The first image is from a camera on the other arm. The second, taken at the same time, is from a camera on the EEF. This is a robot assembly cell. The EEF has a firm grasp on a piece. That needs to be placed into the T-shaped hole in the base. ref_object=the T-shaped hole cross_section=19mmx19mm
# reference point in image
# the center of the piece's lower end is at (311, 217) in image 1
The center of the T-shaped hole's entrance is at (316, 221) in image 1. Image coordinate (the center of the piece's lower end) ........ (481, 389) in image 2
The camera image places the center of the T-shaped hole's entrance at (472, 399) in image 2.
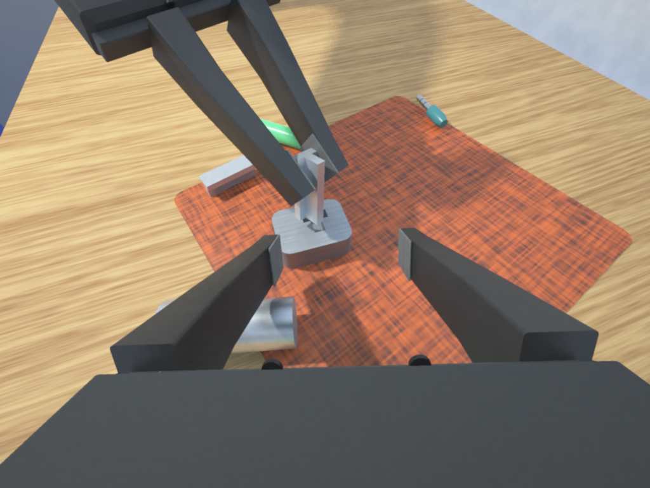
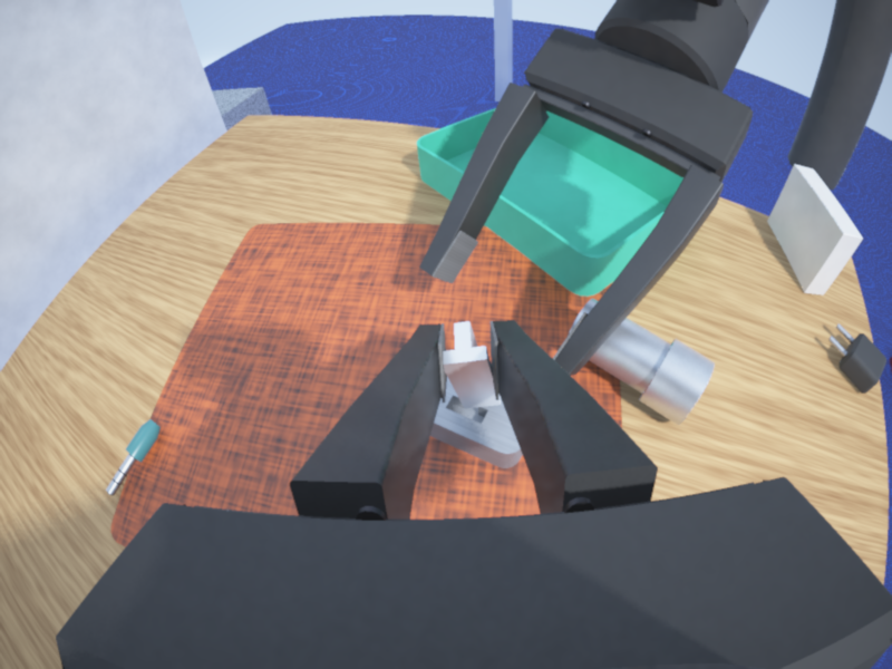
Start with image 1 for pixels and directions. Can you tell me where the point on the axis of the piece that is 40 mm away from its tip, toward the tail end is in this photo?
(311, 167)
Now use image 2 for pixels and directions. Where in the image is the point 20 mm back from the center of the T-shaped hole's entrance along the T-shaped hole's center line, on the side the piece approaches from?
(471, 378)
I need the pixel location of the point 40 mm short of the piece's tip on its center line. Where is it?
(466, 350)
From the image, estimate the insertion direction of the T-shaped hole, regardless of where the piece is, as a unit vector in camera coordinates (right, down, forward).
[0.07, 0.57, 0.82]
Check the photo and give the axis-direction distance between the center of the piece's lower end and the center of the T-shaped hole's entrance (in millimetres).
8.8 mm
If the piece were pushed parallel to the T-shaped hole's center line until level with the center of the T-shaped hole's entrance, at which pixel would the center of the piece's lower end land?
(481, 398)
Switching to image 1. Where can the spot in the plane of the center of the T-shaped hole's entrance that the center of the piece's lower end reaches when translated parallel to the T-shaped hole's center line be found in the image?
(312, 225)
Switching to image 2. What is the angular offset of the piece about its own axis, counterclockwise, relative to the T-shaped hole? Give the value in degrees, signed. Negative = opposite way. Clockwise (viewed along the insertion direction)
+28
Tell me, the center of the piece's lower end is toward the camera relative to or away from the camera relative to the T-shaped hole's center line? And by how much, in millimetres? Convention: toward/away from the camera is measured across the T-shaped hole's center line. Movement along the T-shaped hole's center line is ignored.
away, 0.4 mm
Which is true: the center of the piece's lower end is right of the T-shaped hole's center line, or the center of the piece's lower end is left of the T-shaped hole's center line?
right
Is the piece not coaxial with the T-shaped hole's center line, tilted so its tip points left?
no
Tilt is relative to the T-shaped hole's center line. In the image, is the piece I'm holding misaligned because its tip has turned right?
Yes
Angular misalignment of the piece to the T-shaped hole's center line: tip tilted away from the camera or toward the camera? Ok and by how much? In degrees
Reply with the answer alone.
away, 6 degrees
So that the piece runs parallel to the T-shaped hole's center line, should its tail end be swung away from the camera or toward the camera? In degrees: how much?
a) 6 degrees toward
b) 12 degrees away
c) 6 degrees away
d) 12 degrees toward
c
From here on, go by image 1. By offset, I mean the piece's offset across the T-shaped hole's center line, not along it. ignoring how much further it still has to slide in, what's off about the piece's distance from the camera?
it's too close
